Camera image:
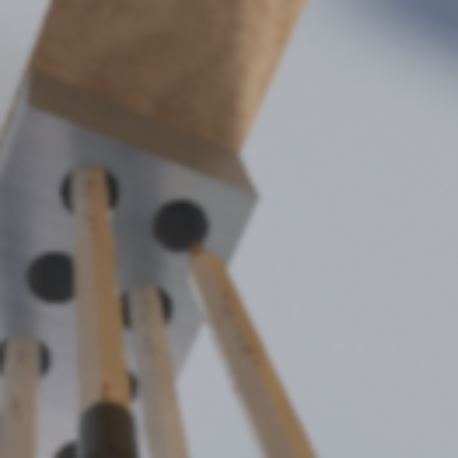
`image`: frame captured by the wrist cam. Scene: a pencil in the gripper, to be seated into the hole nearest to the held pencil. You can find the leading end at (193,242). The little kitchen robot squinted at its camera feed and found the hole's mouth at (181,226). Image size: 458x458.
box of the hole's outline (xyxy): [152, 198, 209, 253]
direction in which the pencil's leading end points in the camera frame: [-0.23, -0.43, 0.87]
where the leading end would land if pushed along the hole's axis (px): (187,222)
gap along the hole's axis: 11.2 mm
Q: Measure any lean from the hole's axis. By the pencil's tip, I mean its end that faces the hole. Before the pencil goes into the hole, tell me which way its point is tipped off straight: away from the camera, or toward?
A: Toward
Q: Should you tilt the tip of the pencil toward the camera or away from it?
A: away
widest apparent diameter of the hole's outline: 58 px
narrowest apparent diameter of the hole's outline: 54 px
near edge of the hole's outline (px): (173,199)
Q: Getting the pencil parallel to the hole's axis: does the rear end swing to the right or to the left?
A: left
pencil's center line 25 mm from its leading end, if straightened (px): (207,293)
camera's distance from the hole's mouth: 24.0 cm
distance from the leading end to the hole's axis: 1.5 mm
